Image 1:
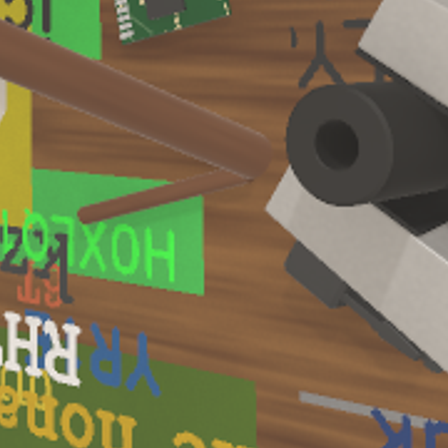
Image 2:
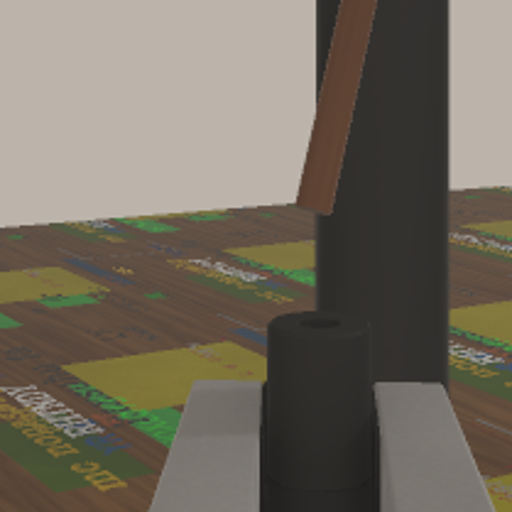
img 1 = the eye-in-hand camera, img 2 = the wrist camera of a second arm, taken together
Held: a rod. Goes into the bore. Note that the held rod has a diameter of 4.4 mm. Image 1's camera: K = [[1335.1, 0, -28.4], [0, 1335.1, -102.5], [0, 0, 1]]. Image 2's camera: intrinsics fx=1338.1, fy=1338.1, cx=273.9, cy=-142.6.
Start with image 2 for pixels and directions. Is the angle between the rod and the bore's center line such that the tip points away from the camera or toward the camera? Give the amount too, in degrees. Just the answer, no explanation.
Toward, 15°
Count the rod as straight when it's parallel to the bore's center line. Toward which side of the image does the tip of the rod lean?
Left
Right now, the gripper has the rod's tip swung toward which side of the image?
Left
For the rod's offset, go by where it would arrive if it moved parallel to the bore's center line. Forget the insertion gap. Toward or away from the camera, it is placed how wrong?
Too far away from the camera
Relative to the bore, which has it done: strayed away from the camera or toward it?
away
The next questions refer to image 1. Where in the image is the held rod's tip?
x=253, y=155
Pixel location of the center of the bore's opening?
x=335, y=145
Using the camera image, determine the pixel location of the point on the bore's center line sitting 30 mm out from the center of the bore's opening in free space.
x=148, y=168
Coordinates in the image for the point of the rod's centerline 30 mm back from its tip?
x=25, y=59
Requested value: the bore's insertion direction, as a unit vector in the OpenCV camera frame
[0.72, 0.06, 0.69]
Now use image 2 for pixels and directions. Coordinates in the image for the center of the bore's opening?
x=319, y=322
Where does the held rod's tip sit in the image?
x=312, y=210
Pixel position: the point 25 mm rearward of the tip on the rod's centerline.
x=356, y=11
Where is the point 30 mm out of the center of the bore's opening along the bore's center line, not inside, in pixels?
x=320, y=64
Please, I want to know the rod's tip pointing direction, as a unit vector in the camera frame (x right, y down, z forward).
[-0.23, 0.91, -0.34]
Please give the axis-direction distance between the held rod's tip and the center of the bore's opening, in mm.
12.7 mm
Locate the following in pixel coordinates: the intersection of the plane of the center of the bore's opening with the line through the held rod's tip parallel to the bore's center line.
x=312, y=320
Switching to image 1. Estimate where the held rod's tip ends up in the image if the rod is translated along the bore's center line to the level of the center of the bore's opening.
x=324, y=146
